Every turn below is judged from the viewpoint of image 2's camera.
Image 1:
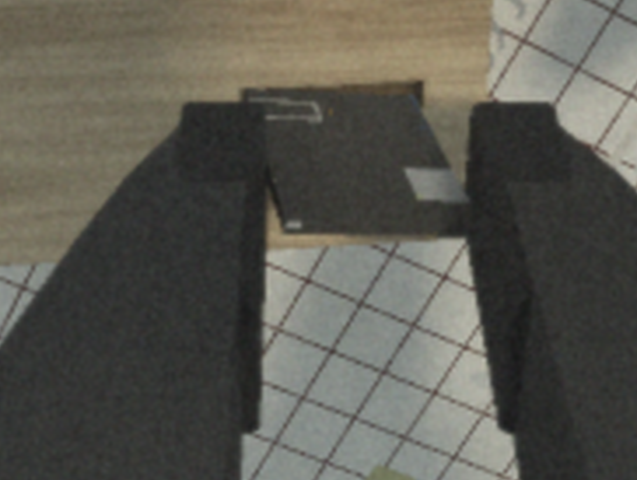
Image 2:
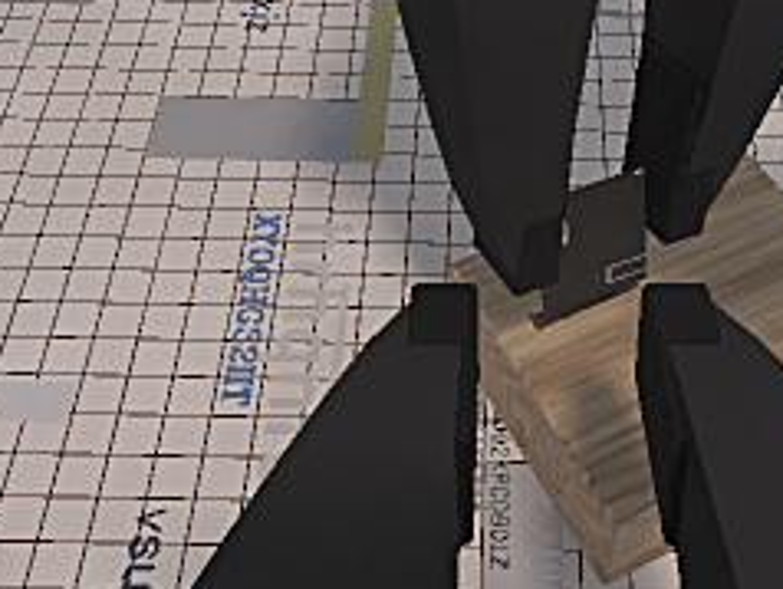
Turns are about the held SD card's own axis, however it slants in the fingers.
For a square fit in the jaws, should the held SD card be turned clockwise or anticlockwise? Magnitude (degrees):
Anticlockwise, 9 degrees
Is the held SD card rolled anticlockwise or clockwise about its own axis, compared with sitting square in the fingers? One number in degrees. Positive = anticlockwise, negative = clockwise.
-9
